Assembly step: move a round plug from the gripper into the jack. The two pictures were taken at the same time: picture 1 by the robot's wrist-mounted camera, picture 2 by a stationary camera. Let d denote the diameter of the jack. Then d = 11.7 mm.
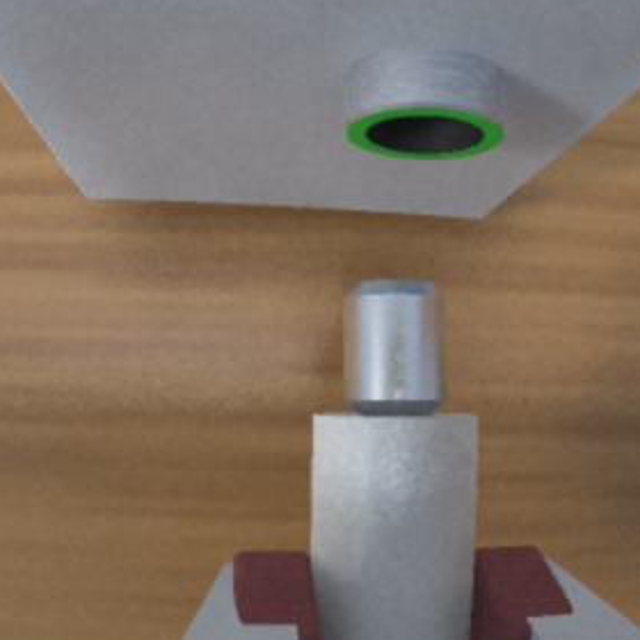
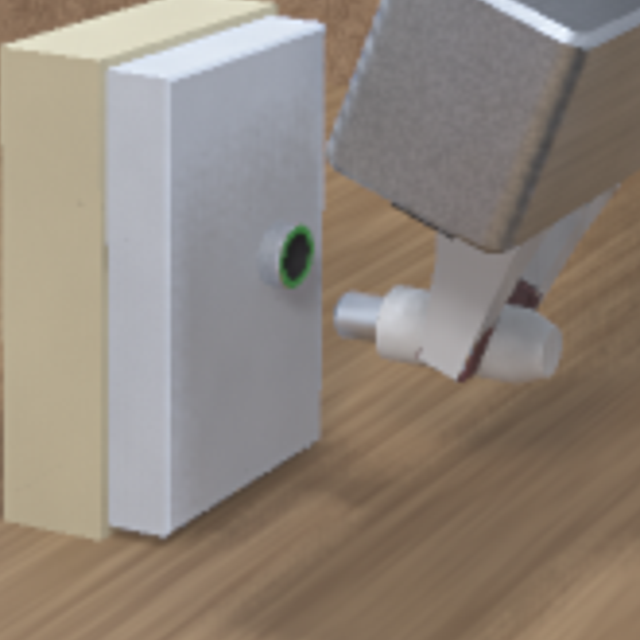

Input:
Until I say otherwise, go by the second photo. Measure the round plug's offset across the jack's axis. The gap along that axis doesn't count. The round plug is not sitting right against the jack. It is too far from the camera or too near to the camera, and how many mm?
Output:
Too far from the camera, by 3.9 mm.
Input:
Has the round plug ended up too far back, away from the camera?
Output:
Yes
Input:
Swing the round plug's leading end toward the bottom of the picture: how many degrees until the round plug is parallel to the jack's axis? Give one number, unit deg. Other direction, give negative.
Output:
1
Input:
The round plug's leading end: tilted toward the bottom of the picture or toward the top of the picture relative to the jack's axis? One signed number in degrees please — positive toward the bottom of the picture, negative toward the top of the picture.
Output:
-1
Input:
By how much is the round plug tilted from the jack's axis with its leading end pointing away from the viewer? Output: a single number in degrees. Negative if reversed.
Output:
-3
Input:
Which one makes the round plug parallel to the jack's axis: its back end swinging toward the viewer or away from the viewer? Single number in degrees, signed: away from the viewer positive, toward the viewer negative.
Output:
-3
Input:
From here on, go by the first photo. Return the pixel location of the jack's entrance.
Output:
(424, 135)
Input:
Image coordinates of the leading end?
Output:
(395, 284)
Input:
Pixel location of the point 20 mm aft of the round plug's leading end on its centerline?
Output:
(394, 470)
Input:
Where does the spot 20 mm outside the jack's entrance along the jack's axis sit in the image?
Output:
(422, 342)
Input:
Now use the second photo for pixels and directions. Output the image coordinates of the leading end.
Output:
(341, 312)
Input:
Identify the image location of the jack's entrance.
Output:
(296, 256)
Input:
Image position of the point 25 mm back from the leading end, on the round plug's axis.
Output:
(434, 330)
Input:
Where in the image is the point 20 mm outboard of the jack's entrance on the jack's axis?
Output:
(369, 268)
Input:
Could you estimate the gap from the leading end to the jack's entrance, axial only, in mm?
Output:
12.8
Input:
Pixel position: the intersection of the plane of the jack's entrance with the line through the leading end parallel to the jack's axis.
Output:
(295, 305)
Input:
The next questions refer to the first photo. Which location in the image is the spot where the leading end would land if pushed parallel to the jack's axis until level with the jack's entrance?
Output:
(397, 170)
